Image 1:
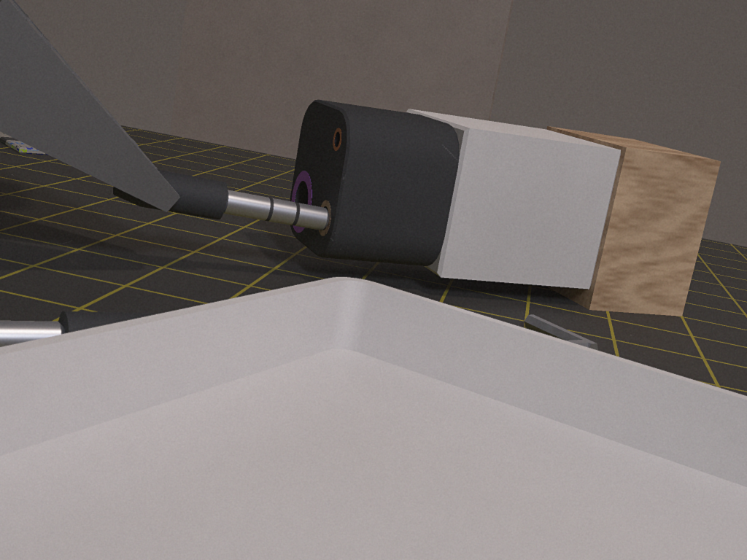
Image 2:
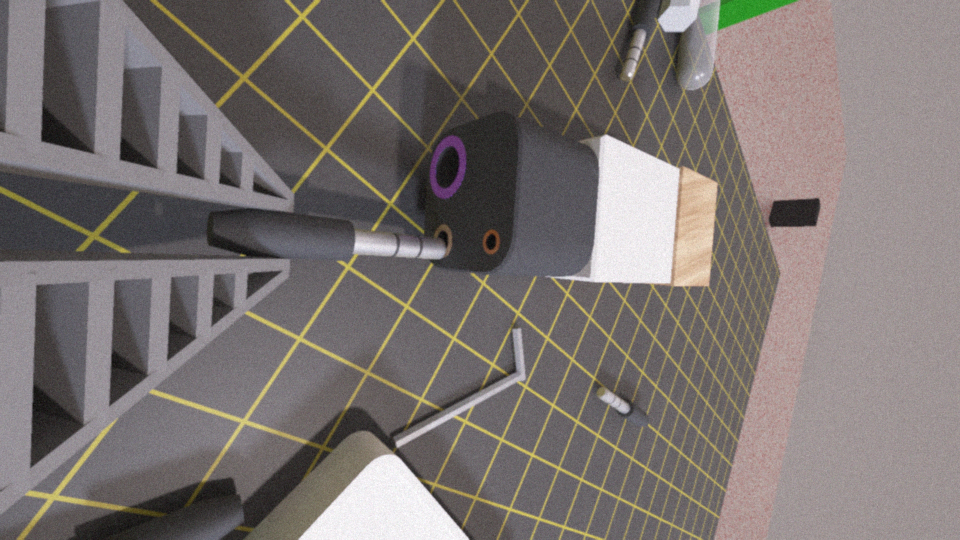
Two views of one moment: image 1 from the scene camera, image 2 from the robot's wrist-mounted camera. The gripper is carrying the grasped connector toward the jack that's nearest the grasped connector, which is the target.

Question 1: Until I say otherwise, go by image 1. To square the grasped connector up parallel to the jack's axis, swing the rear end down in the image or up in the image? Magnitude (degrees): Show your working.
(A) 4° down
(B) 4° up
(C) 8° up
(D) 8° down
Tip at (326, 219)
30 mm back along its center line: (221, 201)
If it were straight, that would be at (220, 209)
The difference has a component of 8.3 px up in the image
At about 3.78 px/mm, that's 8.3 / 3.78 = 2.2 mm
Its rear end leans asin(2.2 / 30) = 4° that way, so its tip points down in the image
=> A

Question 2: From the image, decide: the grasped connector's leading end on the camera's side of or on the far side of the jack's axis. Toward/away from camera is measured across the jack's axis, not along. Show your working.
Image 1: tip at (326, 219), jack at (324, 218)
Image 2: tip at (441, 248), jack at (442, 241)
Let g be the gap along the axis, d the offset away from image 1's camera, and s the offset downward in image 1
s ≈ 0.4 mm
In image 1 it looks -0.5 mm out along the axis: 0.94 g + 0.34 d = -0.5
In image 2 it looks 2.4 mm across the axis (down is positive): -0.97 d + 0.23 s = 2.4
Solving: g = 0.3 mm, d = -2.4 mm
=> camera's side

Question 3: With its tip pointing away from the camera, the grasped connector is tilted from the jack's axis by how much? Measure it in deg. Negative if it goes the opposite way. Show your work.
If it were straight, the grasped connector would be seen about 70° from end-on
It's seen about 70° from end-on
Its rear end leans 70 - 70 = 0°
=> 0
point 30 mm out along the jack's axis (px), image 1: (219, 207)
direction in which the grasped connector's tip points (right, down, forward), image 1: [0.91, 0.14, 0.40]
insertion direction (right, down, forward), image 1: [0.92, 0.07, 0.39]
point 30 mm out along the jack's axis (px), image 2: (343, 231)
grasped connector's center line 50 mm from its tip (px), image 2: (254, 232)
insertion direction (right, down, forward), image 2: [0.76, 0.03, 0.64]
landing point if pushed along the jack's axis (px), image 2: (442, 249)
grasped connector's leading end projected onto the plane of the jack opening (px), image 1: (327, 219)
